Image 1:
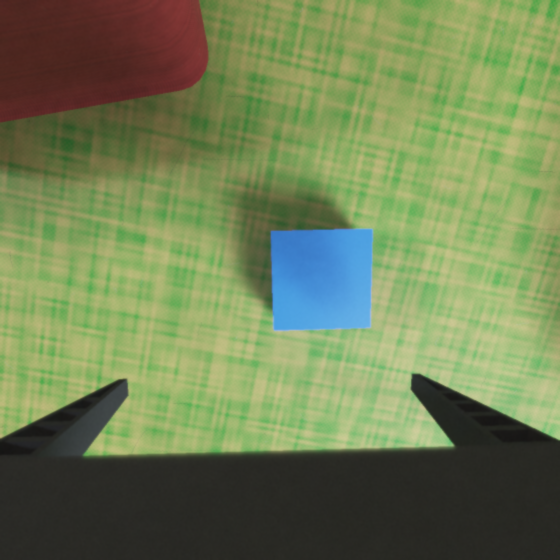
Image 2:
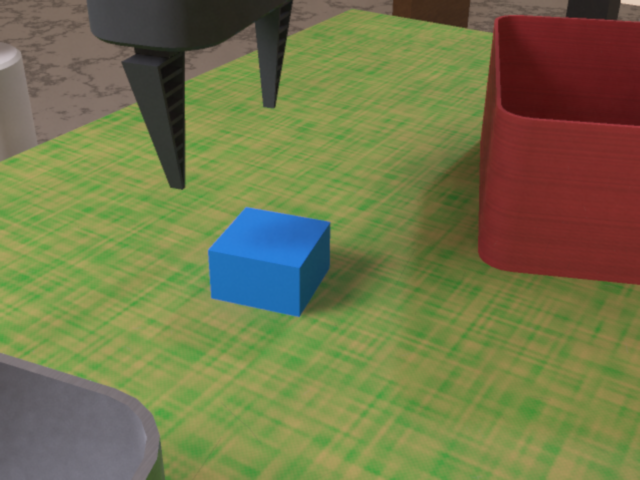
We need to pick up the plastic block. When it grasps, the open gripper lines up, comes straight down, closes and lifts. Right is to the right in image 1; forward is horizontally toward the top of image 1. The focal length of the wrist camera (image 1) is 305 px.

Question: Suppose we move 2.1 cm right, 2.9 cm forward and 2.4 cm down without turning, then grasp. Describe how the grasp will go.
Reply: The fingers miss it, and close on air.

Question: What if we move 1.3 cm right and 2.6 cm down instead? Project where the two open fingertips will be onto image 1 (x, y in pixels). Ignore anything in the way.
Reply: (186, 356) and (414, 353)

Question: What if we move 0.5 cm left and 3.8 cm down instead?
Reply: (155, 347) and (366, 344)

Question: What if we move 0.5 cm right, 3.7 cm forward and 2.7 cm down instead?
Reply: (163, 273) and (400, 271)

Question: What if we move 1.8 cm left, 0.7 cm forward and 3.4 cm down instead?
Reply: (120, 335) and (340, 332)

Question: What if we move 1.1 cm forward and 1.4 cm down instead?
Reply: (142, 342) and (396, 338)

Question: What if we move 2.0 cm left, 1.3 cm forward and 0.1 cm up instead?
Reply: (63, 353) and (358, 348)

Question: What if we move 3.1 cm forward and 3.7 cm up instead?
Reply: (39, 337) and (493, 331)
